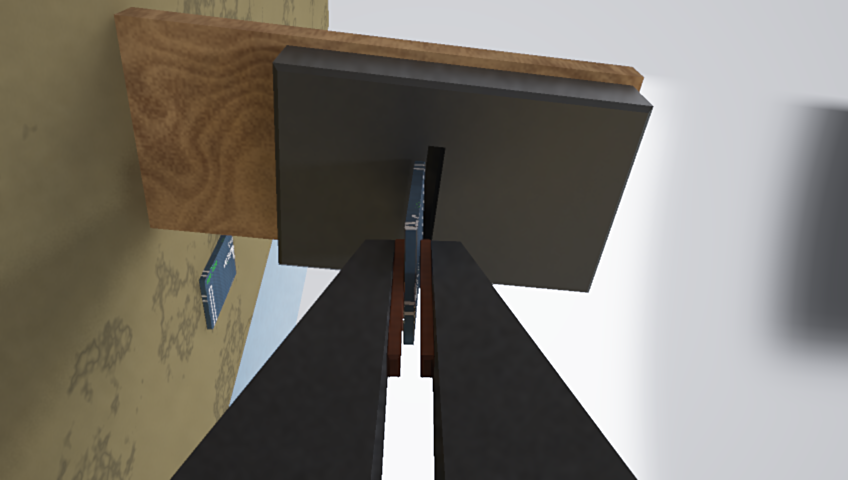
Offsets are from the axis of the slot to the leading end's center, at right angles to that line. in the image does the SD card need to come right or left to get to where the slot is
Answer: right
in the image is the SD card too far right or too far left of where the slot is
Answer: too far left
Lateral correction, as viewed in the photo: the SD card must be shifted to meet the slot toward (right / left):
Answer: Right
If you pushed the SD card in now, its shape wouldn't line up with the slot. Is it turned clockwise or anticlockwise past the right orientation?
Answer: It's turned anticlockwise past it.
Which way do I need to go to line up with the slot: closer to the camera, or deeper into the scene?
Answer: Closer to the camera.
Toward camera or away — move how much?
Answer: 1.8 mm toward the camera.
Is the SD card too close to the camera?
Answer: No.
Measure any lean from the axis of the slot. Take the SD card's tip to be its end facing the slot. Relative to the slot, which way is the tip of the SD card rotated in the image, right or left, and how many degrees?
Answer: Right, 2 degrees
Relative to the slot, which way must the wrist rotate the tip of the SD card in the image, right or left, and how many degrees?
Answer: Left, 2 degrees
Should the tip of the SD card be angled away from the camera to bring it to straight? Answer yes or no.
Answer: no
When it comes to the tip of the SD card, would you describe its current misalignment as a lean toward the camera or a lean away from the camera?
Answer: Away
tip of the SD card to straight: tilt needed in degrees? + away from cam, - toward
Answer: -5°
